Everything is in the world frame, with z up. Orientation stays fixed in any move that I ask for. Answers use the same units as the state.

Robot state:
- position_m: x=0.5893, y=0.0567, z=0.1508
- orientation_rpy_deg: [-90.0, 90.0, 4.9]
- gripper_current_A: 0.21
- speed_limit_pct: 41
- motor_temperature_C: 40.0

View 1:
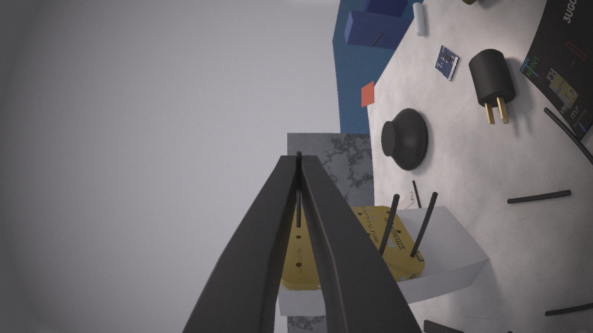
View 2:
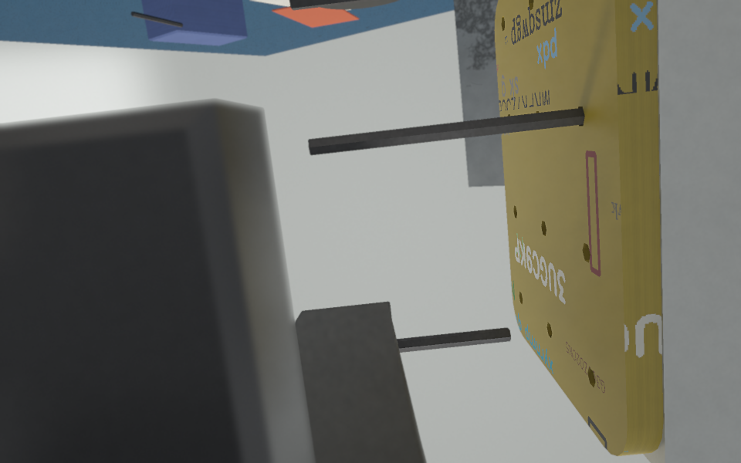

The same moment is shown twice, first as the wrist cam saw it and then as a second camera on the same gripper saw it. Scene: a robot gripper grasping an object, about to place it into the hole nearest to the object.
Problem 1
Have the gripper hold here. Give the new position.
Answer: x=0.5893, y=0.0567, z=0.1508
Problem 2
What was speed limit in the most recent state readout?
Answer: 41%
